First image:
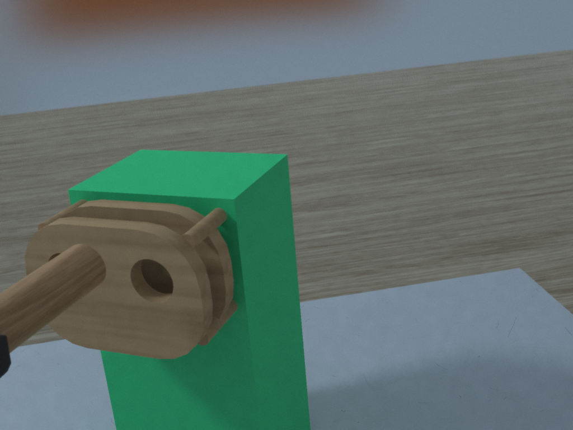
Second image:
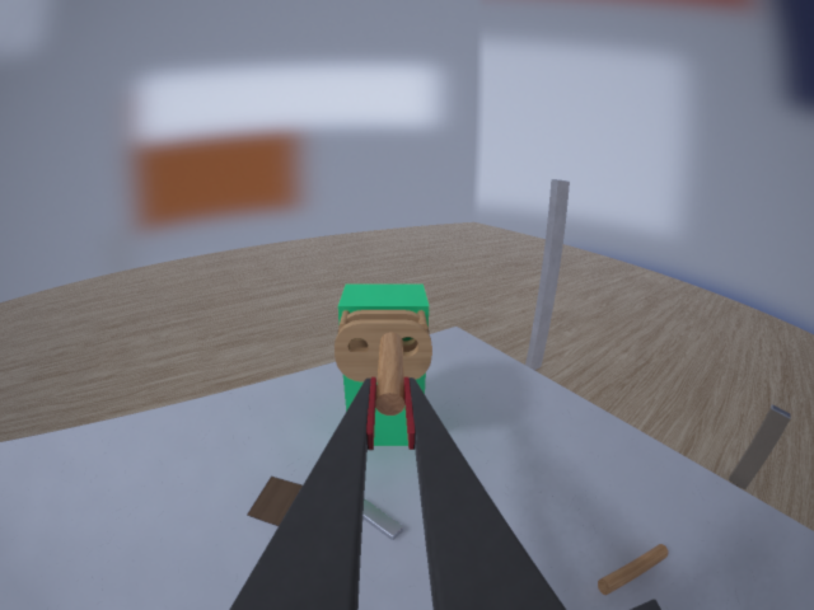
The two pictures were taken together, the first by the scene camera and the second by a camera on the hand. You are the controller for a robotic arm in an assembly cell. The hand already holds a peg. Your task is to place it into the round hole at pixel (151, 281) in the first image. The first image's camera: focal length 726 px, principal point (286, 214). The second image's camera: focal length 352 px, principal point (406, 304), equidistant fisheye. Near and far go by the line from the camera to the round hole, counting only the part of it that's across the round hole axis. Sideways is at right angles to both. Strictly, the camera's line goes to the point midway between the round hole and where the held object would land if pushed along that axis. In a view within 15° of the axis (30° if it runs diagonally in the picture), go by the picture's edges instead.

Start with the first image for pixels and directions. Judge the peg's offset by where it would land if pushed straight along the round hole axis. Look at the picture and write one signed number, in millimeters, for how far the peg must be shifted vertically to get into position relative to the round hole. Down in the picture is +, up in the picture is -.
+15.0 mm
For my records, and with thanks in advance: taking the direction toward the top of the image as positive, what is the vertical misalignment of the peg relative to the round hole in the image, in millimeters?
+15.0 mm
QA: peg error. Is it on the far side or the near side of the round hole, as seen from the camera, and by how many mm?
Far side, 1.5 mm
